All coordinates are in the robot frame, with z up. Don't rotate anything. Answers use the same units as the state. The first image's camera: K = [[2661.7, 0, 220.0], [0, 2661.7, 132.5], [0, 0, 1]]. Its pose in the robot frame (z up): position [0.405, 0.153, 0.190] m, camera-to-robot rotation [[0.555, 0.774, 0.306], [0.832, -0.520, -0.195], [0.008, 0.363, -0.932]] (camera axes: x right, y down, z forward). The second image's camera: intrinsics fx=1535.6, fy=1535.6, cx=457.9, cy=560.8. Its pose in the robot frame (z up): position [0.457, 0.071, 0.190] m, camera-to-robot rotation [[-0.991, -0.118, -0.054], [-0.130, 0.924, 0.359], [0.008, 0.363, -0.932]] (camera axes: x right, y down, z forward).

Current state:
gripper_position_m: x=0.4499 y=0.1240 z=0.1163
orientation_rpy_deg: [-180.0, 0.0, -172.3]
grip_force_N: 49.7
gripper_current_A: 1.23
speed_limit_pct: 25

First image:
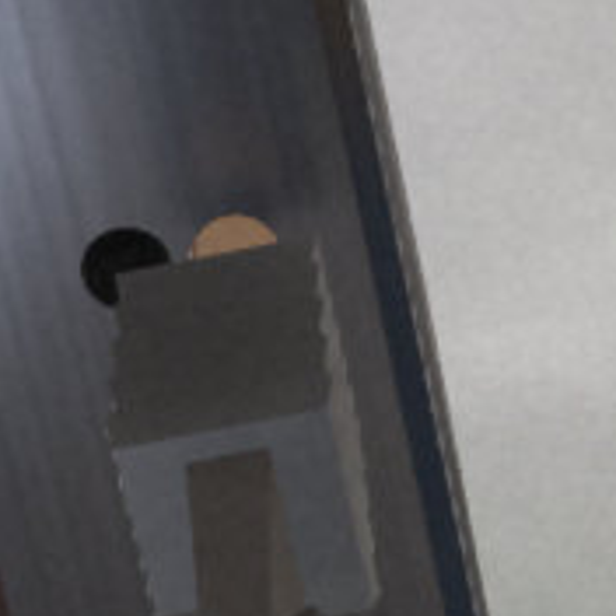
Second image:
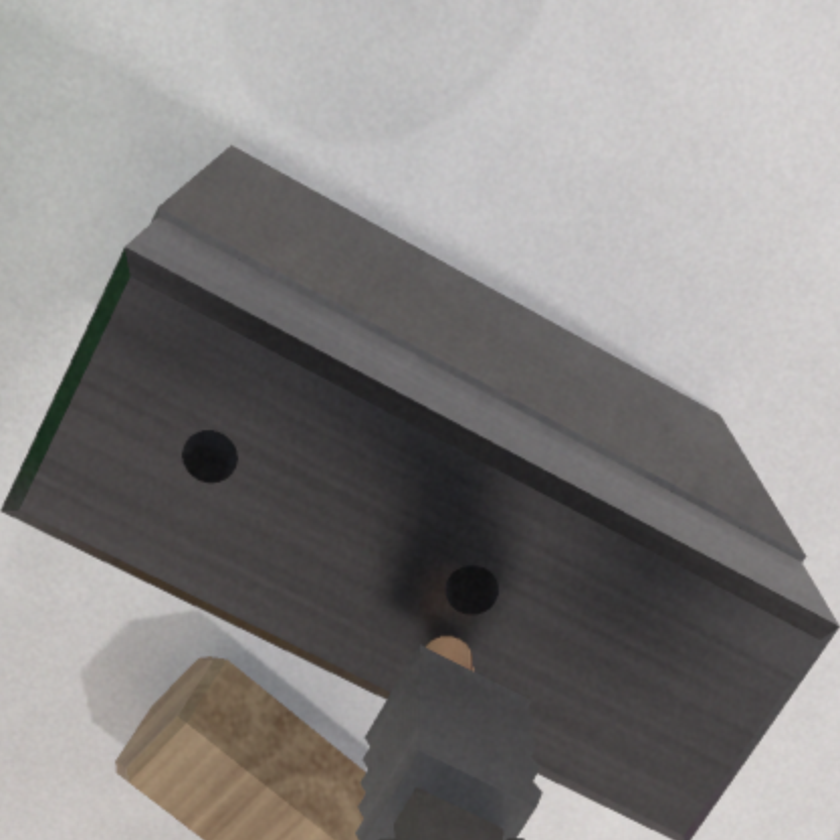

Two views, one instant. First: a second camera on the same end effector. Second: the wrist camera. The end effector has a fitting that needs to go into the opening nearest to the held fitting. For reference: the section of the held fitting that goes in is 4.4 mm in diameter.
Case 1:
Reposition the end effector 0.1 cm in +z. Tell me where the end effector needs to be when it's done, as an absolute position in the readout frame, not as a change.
x=0.4499 y=0.1240 z=0.1173

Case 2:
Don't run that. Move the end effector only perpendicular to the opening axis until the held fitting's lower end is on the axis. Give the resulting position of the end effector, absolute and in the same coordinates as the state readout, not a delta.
x=0.4484 y=0.1185 z=0.1163
